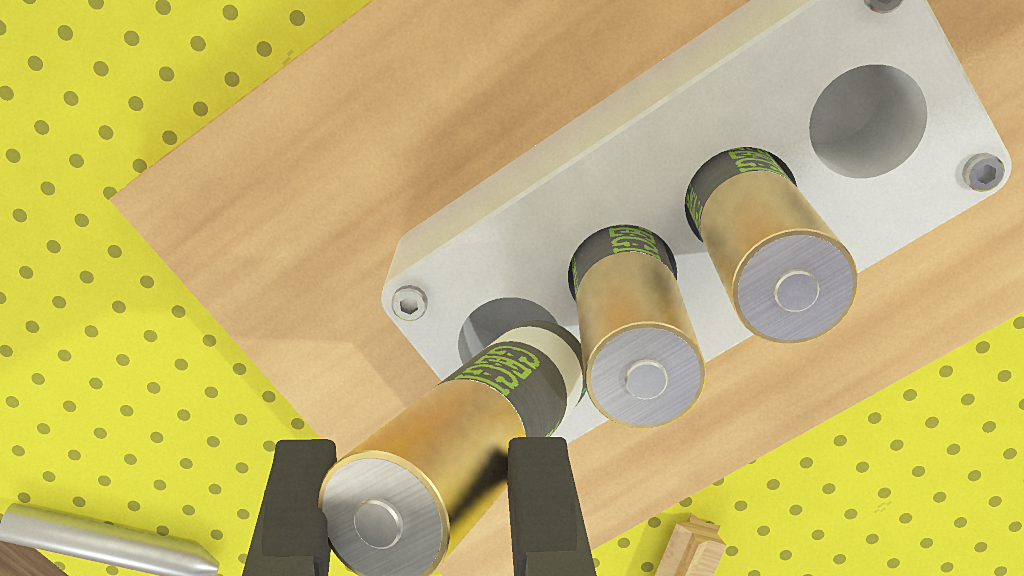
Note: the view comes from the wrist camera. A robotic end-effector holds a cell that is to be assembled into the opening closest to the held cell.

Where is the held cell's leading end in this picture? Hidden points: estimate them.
(542, 367)

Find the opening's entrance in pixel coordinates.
(510, 345)

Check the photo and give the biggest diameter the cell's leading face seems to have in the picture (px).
100

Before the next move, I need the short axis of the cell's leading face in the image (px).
90

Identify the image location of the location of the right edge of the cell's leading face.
(590, 373)

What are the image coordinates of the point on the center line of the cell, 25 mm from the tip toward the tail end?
(493, 413)

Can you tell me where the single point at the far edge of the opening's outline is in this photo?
(511, 392)

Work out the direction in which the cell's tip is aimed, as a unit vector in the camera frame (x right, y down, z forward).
[0.34, -0.21, 0.92]

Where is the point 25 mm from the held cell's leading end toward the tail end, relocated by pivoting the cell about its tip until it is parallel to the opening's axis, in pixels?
(544, 440)

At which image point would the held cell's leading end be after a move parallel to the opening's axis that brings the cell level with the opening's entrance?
(541, 340)

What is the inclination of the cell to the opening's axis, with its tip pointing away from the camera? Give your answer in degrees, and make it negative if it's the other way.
10

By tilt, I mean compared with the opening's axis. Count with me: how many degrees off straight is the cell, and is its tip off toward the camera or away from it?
10 degrees, away from the camera.

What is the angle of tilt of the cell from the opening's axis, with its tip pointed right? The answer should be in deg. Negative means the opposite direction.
19

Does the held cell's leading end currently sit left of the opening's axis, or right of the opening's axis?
right

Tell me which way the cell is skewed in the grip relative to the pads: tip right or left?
right

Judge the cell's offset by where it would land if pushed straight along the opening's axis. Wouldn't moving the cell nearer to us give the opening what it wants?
No

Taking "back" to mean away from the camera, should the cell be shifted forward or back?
back
